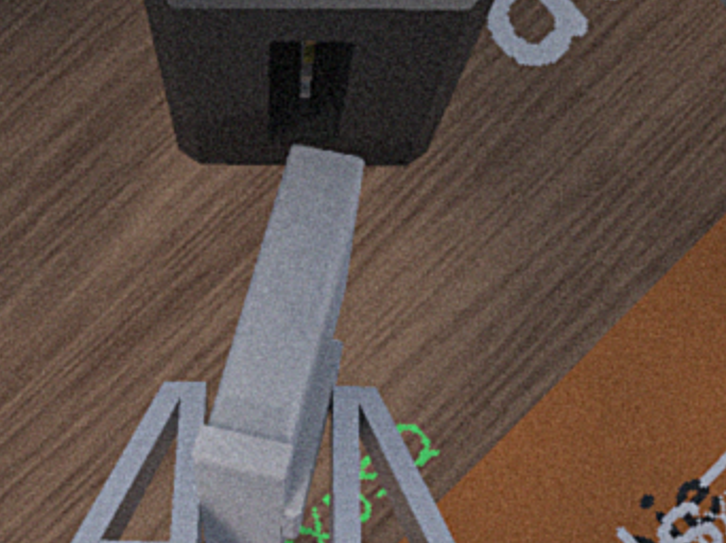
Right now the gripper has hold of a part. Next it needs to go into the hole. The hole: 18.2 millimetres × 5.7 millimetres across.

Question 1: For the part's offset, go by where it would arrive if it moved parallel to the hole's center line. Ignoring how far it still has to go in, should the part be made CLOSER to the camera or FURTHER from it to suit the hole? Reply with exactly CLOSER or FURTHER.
CLOSER

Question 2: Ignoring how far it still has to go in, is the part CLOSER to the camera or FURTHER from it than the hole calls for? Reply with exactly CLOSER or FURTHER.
FURTHER

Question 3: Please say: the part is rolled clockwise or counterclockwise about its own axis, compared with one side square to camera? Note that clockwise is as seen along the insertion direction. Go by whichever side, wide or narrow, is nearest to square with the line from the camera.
Counterclockwise

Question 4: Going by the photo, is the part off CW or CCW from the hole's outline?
It's off 2° CCW.

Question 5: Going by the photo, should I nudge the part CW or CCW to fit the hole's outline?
Nudge it 2° CW.

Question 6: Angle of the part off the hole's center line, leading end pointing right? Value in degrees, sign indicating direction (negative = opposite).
12

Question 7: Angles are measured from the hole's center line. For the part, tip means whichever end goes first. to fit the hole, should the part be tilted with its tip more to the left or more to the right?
left

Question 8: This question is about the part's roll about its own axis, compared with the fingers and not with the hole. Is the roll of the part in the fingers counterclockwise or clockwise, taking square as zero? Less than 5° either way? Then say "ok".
ok

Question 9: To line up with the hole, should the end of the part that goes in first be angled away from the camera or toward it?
toward

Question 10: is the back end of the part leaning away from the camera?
no

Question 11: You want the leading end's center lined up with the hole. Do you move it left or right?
Left

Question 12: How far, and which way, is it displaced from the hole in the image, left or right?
1.3 mm right
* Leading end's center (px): (321, 222)
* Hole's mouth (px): (306, 98)
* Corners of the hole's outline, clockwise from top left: (268, 40), (356, 41), (336, 143), (267, 142)
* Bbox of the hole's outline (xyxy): [267, 40, 356, 143]
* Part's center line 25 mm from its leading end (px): (244, 503)
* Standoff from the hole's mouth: 7.5 mm
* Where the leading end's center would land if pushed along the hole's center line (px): (322, 132)
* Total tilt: 23°
